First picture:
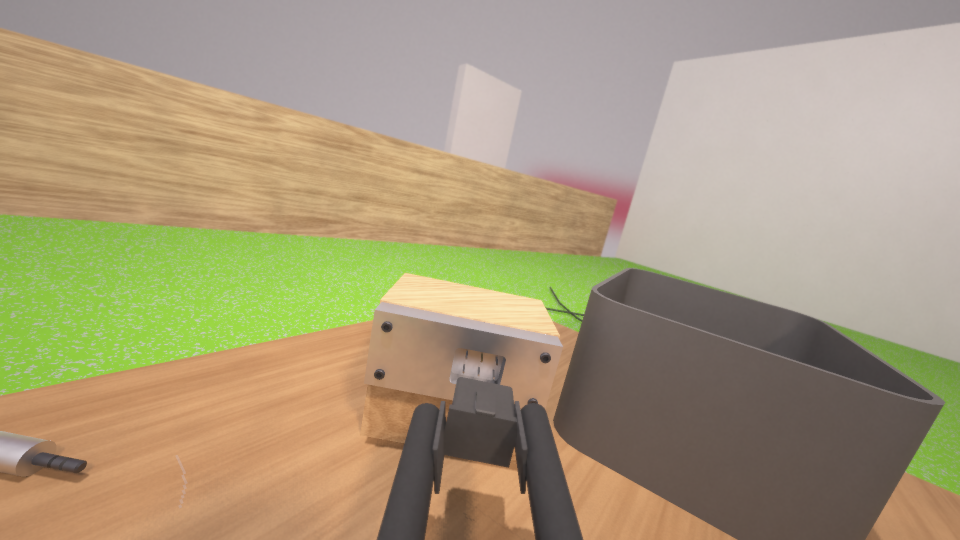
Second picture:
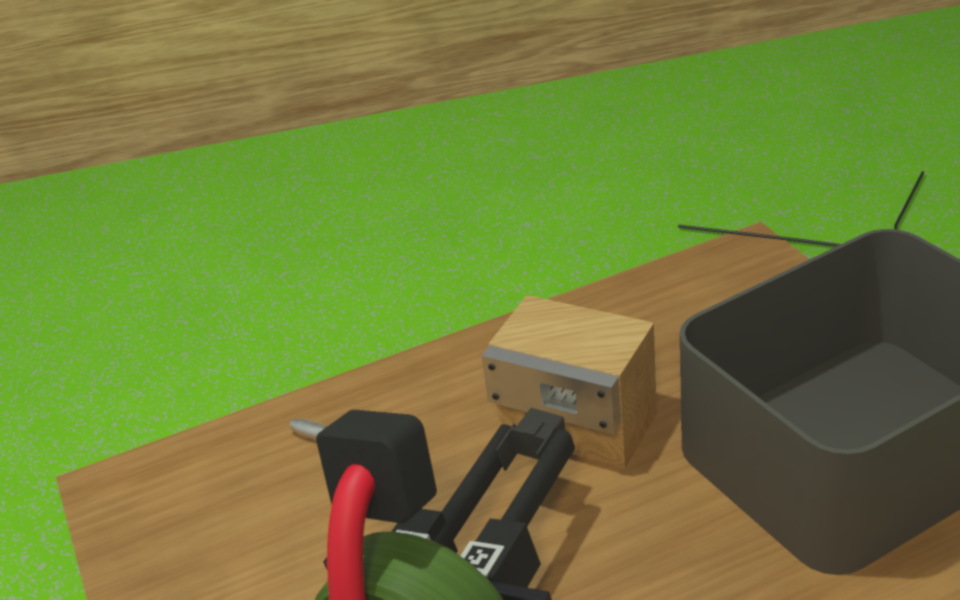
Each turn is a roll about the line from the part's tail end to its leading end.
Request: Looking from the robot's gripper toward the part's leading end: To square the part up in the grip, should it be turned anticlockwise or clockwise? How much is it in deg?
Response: Anticlockwise, 11°

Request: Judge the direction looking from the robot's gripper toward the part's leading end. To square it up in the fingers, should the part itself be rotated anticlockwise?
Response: Yes

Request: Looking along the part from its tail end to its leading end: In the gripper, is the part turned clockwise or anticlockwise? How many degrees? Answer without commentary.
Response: Clockwise, 11°

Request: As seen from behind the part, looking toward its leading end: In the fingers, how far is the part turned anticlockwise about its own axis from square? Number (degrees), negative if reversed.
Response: -11
